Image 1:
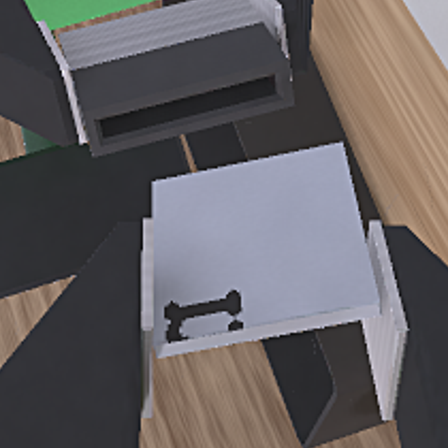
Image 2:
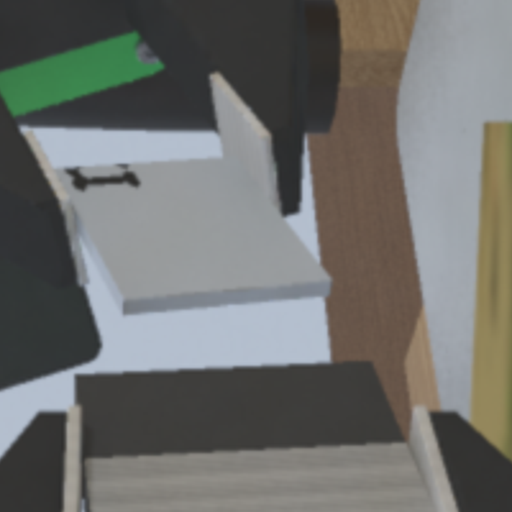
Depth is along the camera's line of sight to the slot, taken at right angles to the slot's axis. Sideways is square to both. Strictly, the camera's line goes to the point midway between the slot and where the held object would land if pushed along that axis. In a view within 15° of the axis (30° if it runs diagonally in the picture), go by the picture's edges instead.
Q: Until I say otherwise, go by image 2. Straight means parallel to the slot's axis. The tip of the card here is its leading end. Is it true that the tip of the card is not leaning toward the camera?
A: Yes

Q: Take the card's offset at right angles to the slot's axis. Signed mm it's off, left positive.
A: -3 mm

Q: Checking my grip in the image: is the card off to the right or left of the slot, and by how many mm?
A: Right, 3 mm

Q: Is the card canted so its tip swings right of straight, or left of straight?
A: Right

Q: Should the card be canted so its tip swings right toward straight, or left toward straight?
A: Left
